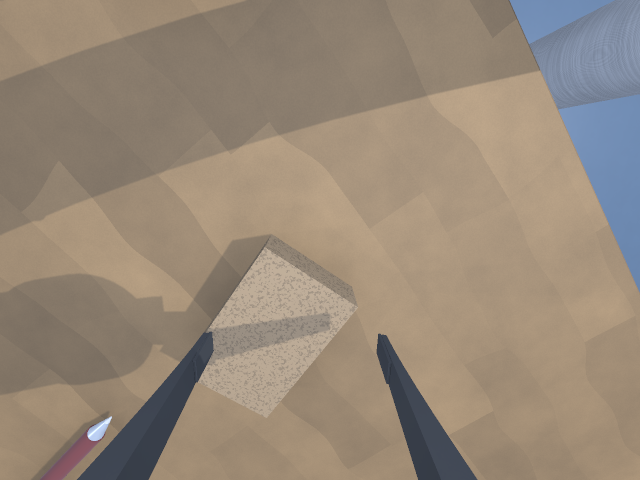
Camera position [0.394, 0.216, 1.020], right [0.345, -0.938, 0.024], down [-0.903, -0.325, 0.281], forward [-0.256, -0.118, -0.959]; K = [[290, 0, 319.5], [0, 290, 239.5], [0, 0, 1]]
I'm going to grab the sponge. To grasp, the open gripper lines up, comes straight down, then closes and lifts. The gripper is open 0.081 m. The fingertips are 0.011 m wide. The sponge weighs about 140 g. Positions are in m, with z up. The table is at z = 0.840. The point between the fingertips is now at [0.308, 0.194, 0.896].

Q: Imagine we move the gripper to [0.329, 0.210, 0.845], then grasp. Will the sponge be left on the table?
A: Yes.
